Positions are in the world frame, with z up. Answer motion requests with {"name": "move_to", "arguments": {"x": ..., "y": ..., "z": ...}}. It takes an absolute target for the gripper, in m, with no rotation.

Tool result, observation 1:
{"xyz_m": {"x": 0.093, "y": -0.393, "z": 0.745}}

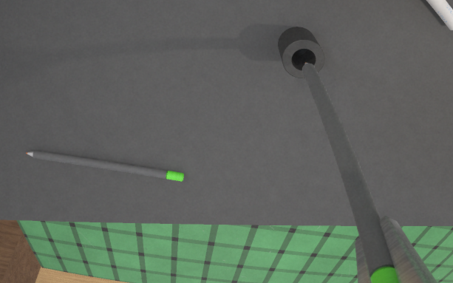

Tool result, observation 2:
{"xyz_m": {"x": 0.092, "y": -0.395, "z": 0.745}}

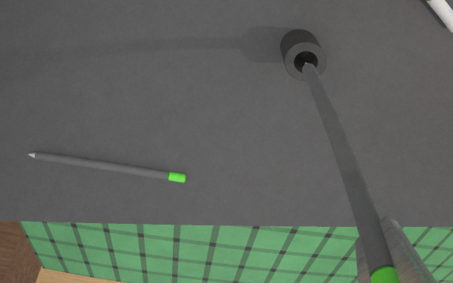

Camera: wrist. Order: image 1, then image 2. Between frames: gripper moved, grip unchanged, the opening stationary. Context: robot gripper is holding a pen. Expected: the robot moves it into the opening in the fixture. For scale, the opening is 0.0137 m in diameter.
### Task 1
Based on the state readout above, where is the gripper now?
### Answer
{"x": 0.092, "y": -0.395, "z": 0.745}

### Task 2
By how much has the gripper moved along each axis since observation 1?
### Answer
{"x": -0.001, "y": -0.002, "z": 0.000}
